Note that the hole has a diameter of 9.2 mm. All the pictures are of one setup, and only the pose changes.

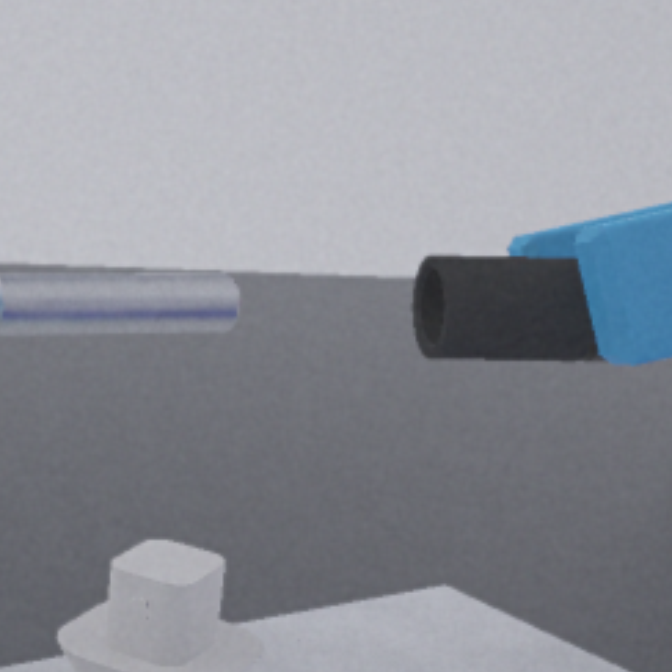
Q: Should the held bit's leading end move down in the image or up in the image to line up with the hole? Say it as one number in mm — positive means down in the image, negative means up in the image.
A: 0.1

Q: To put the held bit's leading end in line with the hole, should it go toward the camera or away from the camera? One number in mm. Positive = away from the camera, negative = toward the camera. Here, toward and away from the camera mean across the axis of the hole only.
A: 2.4

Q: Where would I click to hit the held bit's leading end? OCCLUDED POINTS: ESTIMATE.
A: [229, 302]

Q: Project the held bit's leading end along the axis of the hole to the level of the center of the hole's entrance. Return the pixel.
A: [436, 306]

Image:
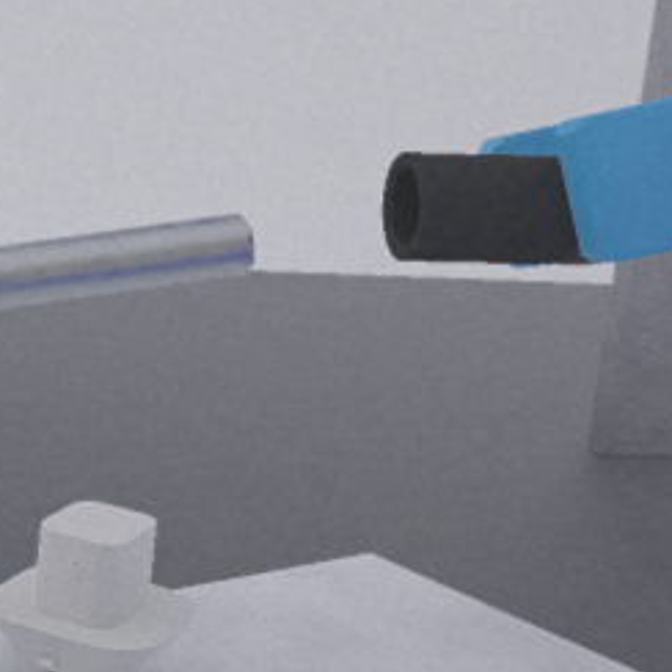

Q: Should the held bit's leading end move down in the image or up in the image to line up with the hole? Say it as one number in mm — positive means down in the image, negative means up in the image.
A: -4.7

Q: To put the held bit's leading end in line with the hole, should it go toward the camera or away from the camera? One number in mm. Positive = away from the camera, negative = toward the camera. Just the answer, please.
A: 1.4

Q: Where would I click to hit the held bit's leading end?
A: [247, 242]

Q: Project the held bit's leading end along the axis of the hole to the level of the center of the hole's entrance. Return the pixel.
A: [405, 246]

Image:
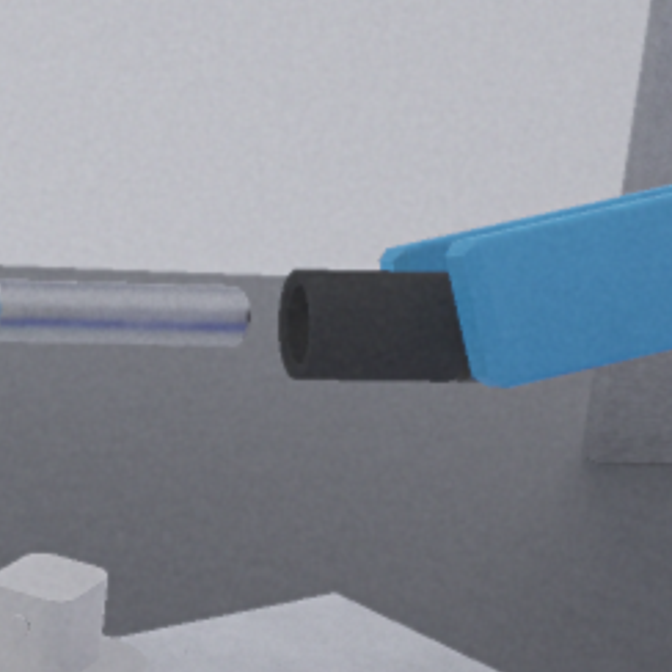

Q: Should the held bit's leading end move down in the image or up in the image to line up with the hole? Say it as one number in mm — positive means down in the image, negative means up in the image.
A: 0.8

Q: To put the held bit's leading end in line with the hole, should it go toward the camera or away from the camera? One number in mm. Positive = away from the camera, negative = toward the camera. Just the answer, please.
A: -5.3

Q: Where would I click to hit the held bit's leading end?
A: [240, 316]

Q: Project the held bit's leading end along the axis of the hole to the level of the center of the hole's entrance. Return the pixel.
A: [281, 317]

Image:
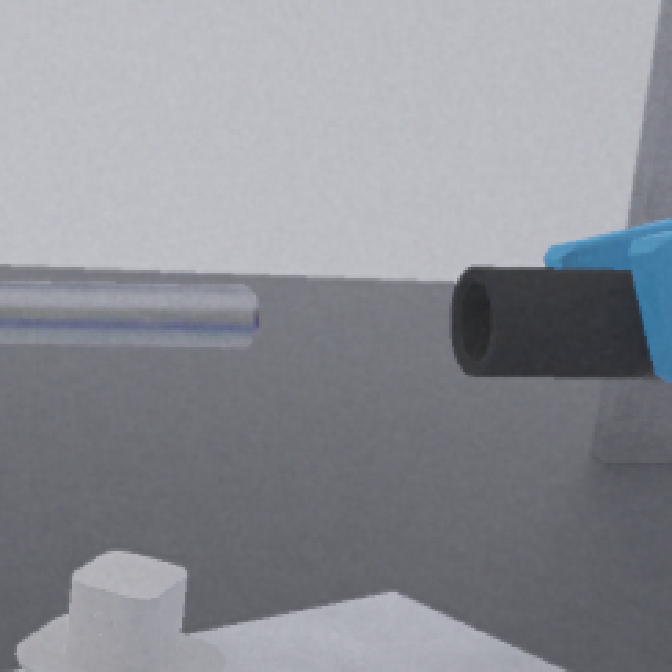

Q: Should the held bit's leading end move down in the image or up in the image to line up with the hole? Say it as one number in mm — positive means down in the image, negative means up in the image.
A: 0.0

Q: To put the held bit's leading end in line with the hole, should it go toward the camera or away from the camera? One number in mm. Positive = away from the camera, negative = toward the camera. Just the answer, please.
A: 0.0

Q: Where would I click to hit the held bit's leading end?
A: [251, 317]

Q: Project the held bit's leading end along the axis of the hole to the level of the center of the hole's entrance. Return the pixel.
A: [472, 321]

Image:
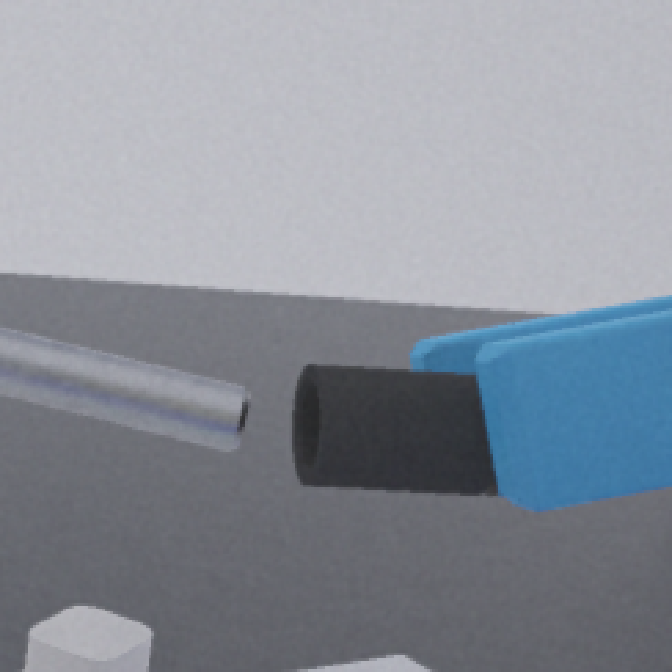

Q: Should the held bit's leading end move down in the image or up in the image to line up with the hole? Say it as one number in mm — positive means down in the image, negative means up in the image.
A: 0.0

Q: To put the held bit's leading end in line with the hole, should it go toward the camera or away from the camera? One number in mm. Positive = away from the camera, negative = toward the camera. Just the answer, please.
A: -2.0

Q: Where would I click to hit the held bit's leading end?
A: [244, 421]

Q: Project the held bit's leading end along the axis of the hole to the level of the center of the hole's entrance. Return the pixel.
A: [302, 424]

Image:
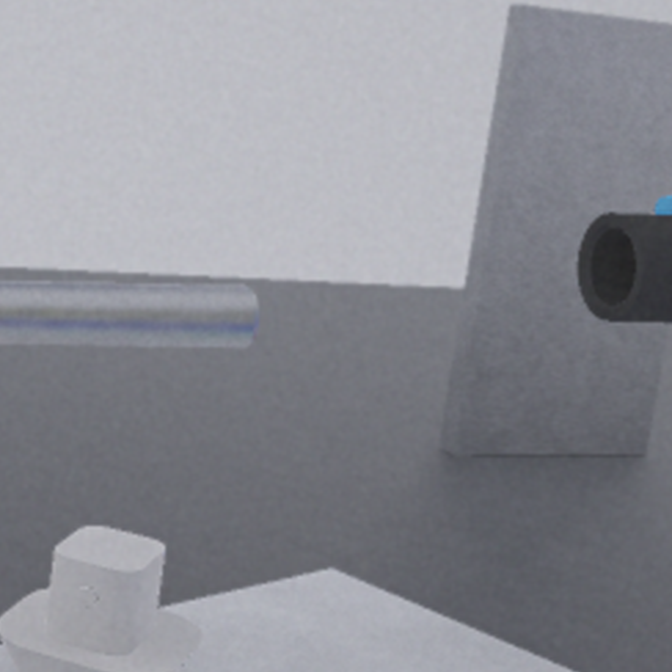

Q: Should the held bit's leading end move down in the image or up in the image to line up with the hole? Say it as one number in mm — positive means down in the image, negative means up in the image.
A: -7.1

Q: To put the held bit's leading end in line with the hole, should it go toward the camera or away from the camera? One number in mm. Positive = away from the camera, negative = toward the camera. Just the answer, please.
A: -3.5

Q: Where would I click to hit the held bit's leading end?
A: [251, 317]

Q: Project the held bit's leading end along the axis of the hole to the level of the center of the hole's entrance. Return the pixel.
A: [590, 325]

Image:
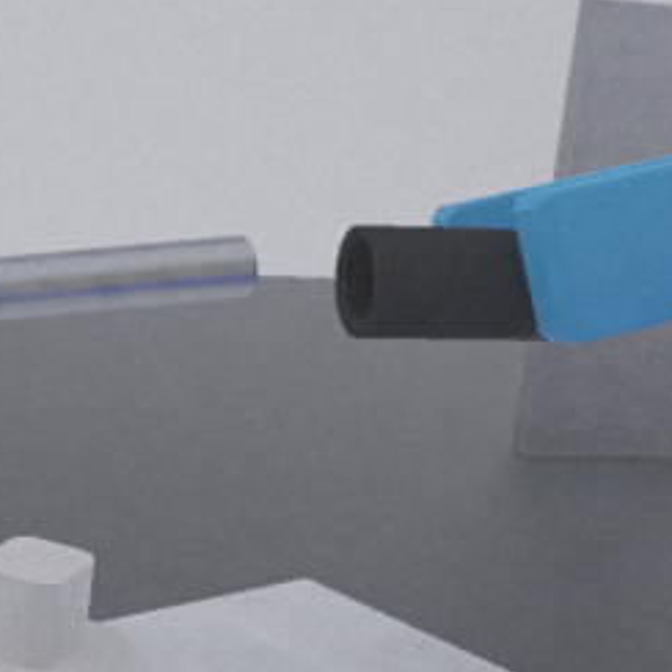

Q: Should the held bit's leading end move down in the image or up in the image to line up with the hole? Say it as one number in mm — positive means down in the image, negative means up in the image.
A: 1.5

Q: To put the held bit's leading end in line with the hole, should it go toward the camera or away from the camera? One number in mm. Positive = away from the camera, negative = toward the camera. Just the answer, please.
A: -4.0

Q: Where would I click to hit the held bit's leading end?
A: [250, 265]

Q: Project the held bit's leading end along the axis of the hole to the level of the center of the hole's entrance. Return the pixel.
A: [342, 267]

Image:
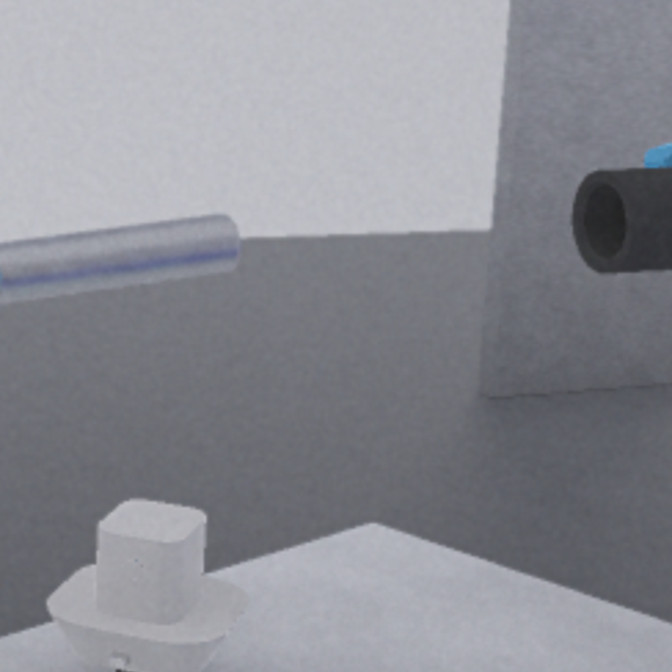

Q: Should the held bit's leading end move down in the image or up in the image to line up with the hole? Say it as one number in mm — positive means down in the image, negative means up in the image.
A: -0.1

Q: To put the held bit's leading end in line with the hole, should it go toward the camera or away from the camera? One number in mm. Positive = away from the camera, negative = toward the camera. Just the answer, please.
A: -3.4

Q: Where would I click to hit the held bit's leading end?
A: [230, 241]

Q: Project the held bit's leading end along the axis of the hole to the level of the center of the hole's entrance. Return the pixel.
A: [585, 223]
